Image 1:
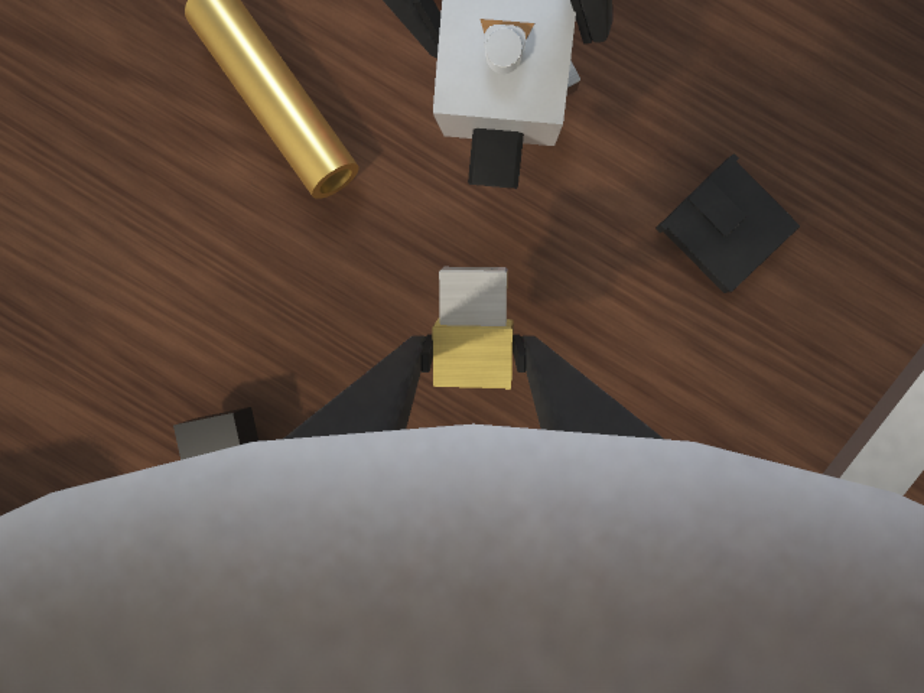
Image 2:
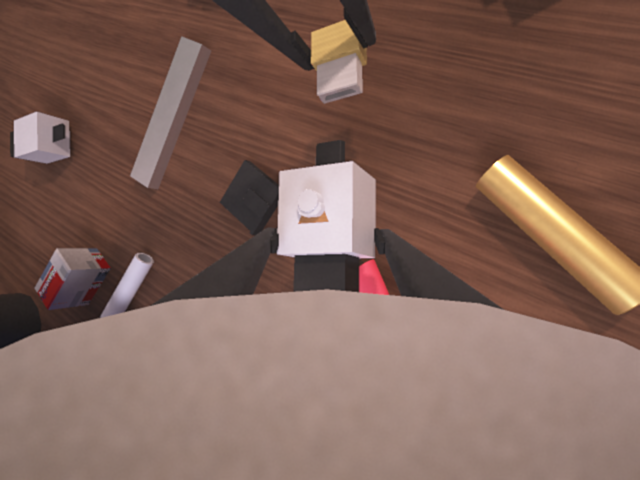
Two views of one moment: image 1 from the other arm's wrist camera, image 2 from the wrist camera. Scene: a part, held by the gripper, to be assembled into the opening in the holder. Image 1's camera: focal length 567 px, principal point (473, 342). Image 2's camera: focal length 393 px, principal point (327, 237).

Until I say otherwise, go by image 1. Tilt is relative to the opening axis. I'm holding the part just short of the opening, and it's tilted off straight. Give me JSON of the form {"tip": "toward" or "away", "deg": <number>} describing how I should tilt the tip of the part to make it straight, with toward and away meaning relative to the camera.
{"tip": "away", "deg": 8}

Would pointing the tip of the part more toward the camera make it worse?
Yes

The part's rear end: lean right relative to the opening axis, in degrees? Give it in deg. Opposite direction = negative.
+6
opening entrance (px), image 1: (473, 268)
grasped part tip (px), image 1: (492, 186)
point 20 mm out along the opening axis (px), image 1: (473, 173)
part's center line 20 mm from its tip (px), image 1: (502, 86)
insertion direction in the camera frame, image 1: [0.00, 0.96, 0.27]
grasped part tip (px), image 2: (329, 142)
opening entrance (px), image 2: (339, 94)
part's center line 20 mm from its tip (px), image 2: (328, 201)
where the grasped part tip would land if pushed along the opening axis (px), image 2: (329, 97)
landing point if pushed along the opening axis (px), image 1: (491, 268)

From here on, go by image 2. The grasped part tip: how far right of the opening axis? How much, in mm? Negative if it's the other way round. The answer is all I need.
-3.6

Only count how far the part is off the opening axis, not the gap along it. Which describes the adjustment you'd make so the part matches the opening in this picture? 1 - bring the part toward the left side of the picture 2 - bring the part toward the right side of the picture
2
